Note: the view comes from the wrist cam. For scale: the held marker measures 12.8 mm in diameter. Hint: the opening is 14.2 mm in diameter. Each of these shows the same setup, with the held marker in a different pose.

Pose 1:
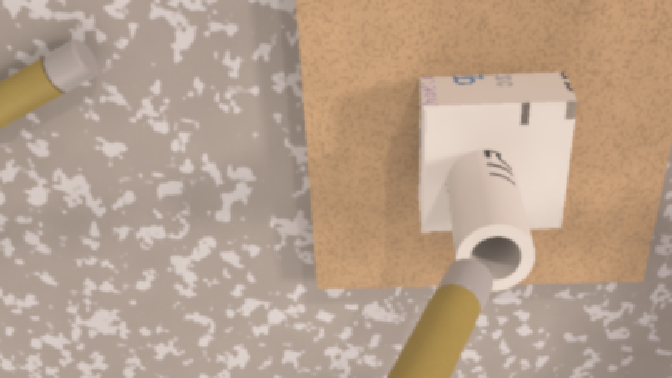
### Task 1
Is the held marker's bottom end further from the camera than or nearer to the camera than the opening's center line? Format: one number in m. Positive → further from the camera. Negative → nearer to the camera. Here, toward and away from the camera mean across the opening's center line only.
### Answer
-0.0038
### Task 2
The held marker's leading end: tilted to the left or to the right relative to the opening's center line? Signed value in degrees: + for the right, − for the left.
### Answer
20

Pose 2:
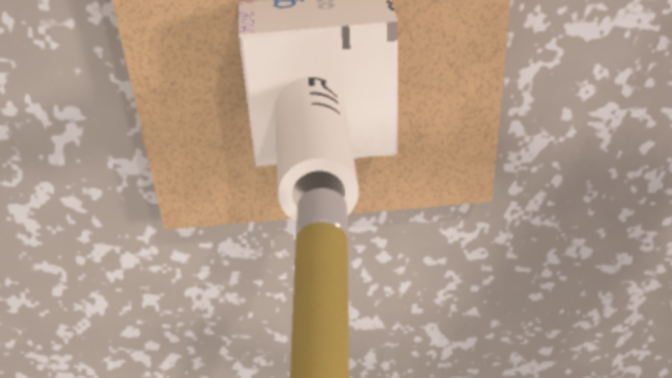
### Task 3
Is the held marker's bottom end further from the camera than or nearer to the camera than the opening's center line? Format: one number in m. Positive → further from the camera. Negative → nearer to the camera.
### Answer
-0.0040
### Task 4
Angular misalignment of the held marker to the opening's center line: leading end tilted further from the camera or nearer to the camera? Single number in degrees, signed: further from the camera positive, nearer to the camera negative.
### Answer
-6
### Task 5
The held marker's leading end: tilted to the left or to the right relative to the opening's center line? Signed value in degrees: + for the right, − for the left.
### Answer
5

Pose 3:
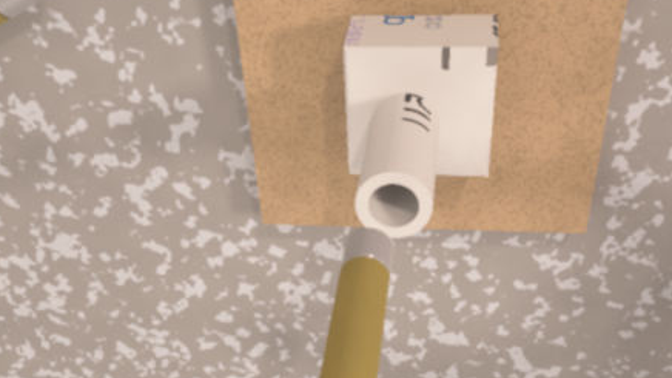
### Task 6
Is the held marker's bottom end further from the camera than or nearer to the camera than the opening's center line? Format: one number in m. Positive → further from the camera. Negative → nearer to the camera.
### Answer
0.0015
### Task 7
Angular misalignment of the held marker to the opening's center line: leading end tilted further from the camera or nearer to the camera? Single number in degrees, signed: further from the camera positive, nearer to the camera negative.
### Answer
1
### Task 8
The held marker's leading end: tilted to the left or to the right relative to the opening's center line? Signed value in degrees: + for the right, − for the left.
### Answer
0
